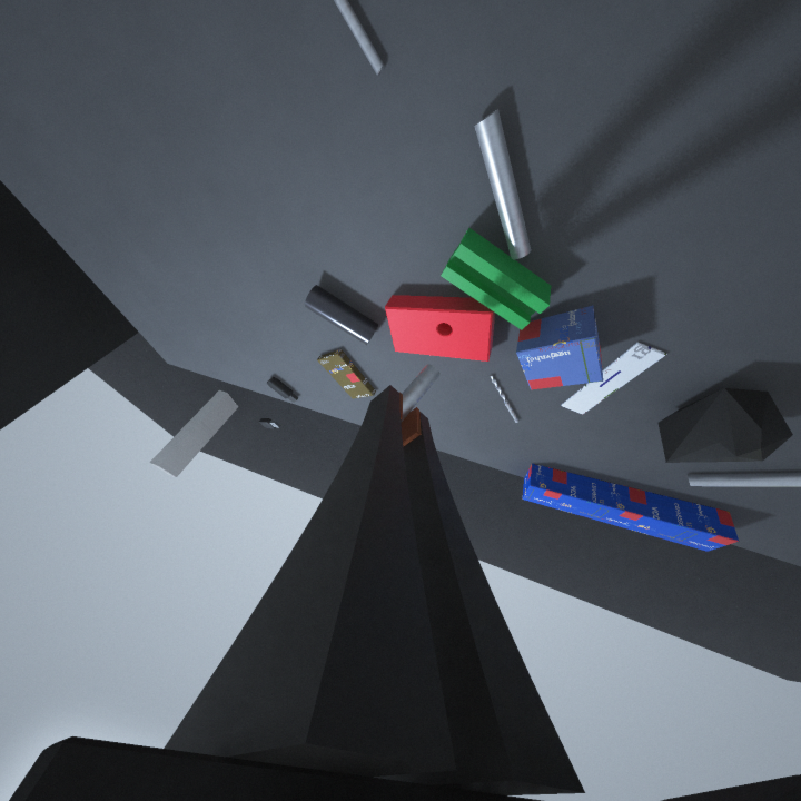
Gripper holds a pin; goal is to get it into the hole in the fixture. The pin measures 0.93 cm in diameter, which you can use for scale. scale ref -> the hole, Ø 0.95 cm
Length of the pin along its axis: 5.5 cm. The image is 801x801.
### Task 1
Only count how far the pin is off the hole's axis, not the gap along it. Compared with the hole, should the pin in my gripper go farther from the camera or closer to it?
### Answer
It should go farther from the camera.
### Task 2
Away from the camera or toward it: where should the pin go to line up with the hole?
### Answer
Away from it
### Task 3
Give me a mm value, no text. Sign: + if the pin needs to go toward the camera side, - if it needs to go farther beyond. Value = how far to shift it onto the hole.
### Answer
-4.3
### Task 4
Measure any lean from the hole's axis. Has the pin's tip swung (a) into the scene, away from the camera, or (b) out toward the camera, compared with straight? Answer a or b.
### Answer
b
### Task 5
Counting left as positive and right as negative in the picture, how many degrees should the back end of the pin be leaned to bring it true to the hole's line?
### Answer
-16°
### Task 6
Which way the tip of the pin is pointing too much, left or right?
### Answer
It points too much to the right.
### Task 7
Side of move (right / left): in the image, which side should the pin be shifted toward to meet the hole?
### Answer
Left
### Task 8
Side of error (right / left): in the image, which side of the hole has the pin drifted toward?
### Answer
Right
